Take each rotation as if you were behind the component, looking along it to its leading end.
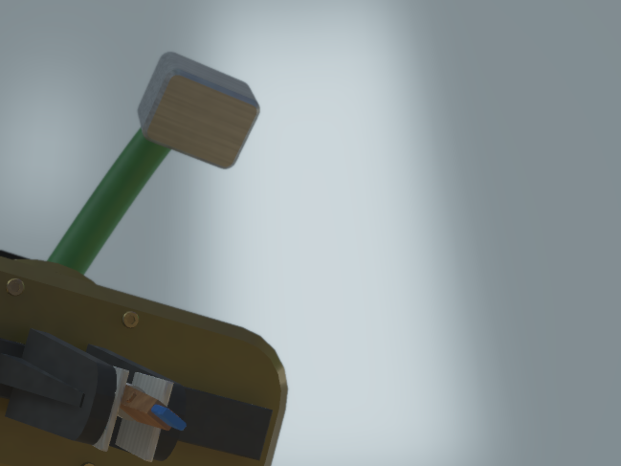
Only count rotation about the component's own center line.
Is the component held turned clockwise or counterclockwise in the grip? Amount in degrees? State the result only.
Counterclockwise, 23.6°
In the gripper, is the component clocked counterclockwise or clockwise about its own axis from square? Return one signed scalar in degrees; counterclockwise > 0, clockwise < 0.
23.6
